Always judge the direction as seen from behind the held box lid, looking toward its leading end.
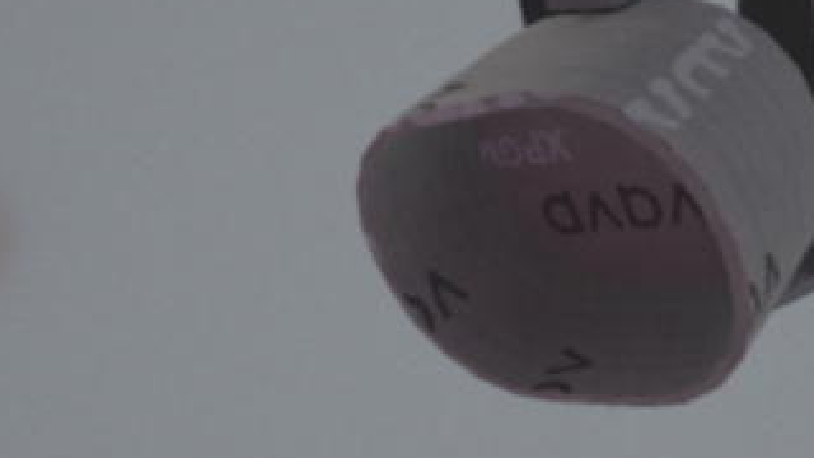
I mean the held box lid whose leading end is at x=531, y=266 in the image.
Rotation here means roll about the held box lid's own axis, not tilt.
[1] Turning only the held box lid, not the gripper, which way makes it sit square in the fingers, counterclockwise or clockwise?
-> Counterclockwise
